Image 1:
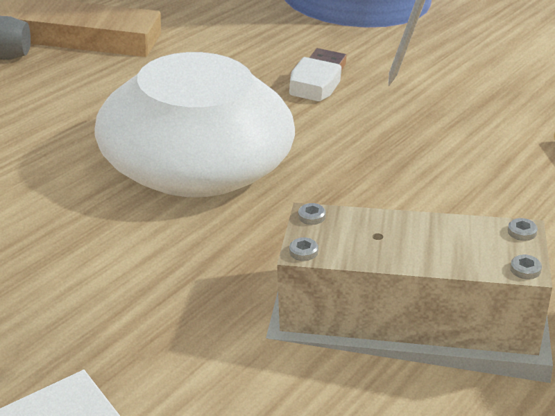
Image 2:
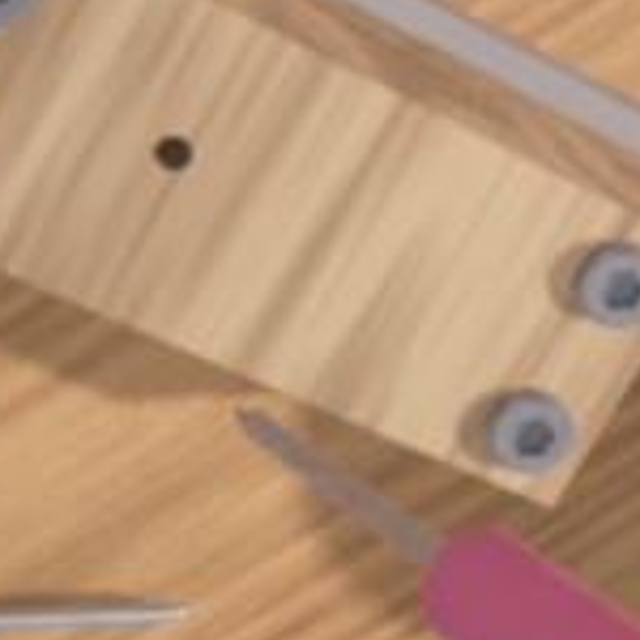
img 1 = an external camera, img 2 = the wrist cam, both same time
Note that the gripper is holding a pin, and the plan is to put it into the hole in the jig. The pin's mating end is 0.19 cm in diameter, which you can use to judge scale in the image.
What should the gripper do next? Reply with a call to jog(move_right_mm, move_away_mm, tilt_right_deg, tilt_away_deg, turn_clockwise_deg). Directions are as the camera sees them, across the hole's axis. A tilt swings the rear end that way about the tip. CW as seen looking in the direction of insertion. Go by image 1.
jog(-0.9, 1.2, -17, -12, 0)
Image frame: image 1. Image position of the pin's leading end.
(388, 85)
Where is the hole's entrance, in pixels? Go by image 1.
(377, 236)
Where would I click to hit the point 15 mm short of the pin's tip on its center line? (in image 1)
(413, 18)
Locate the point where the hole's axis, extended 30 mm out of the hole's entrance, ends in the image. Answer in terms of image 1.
(382, 128)
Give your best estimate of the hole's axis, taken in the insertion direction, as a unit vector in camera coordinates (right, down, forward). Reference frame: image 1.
[0.03, 0.81, 0.58]
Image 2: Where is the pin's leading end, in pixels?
(235, 409)
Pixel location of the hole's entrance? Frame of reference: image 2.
(173, 153)
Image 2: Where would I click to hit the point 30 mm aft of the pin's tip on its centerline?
(486, 592)
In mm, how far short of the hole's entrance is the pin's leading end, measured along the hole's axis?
41.2 mm
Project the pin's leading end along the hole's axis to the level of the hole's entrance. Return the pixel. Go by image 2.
(178, 173)
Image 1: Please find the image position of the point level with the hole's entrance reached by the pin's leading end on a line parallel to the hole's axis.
(381, 239)
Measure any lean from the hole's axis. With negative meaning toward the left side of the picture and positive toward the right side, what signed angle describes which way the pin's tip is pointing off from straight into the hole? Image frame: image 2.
-21°
